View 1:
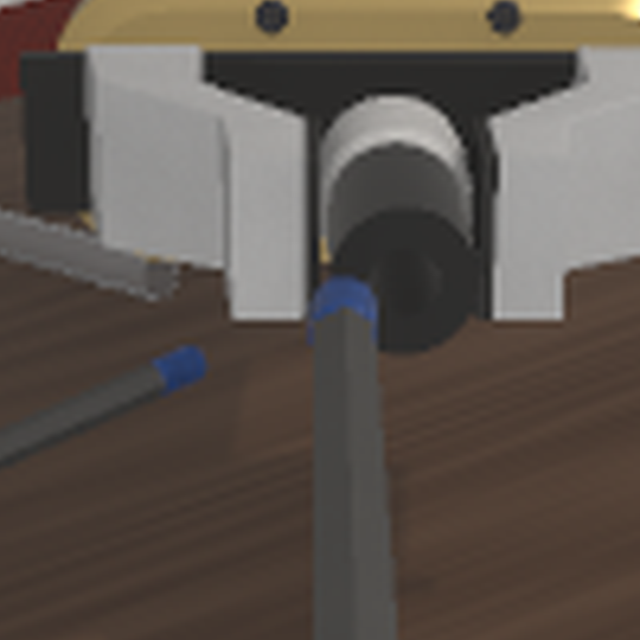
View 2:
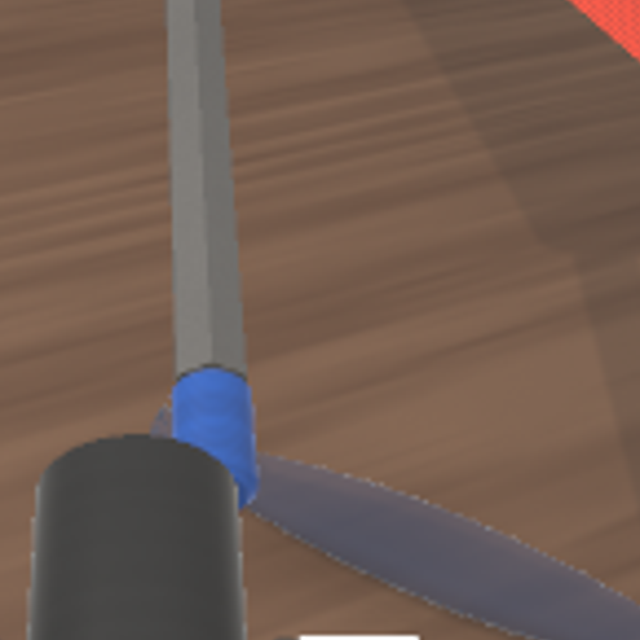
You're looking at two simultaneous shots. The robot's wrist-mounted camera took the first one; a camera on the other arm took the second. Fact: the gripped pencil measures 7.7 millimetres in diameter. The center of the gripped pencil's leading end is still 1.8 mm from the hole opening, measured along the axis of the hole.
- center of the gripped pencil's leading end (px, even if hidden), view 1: [343, 307]
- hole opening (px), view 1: [404, 282]
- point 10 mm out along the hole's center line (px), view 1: [407, 308]
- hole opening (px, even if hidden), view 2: [136, 498]
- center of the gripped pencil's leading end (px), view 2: [216, 497]
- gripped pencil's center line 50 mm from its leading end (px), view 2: [197, 113]
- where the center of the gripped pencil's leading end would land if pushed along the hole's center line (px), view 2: [217, 515]
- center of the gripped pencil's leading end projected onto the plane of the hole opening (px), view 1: [343, 302]

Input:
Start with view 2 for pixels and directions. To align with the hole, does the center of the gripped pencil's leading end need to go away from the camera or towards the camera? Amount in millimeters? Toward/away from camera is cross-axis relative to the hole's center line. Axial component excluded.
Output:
towards, 2.6 mm

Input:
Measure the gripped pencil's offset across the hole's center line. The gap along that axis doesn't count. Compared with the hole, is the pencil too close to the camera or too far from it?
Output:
Too far
